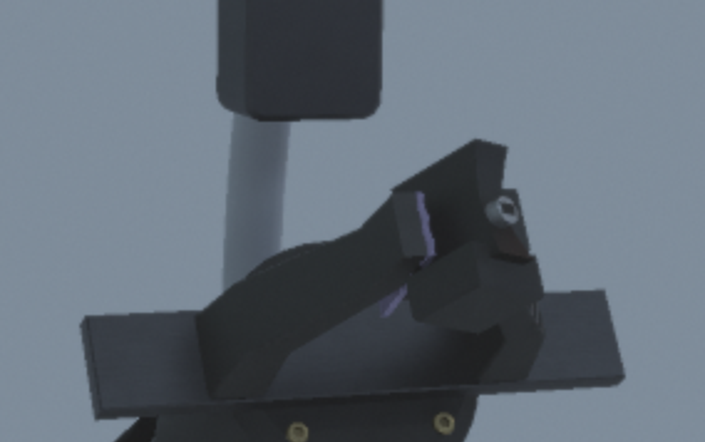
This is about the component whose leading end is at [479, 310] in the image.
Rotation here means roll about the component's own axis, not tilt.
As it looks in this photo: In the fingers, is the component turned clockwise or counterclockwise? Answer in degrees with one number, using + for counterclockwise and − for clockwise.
-26
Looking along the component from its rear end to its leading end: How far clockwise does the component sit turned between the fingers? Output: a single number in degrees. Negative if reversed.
-26
